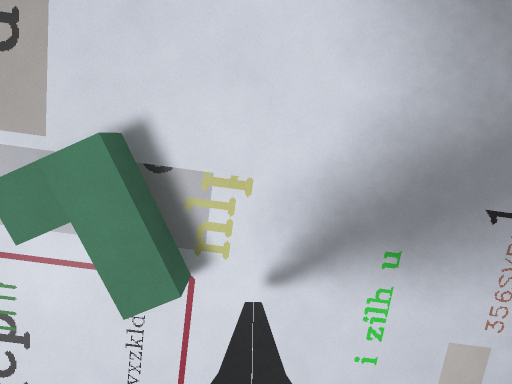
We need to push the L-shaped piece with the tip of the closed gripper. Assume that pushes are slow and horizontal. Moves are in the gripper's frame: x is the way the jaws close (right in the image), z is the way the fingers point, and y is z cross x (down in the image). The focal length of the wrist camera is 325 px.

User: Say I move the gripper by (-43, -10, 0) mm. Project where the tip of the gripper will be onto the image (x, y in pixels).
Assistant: (154, 283)

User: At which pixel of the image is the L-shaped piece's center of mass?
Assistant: (102, 217)

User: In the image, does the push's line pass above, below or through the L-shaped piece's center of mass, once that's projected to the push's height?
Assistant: Below it

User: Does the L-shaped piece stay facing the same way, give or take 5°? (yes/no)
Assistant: no
